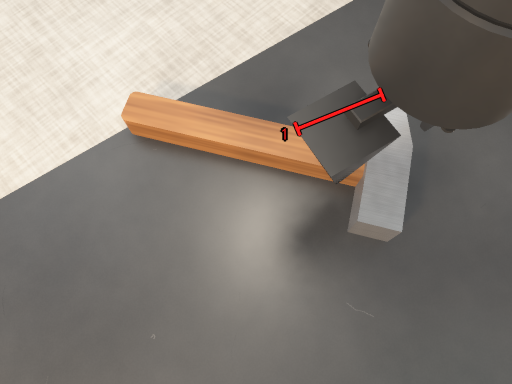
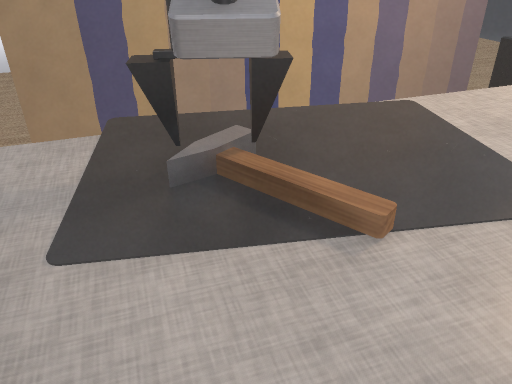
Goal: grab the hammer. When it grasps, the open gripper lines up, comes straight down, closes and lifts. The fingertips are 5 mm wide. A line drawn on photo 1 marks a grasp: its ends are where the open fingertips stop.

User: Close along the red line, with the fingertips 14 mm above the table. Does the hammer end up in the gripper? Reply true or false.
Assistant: false
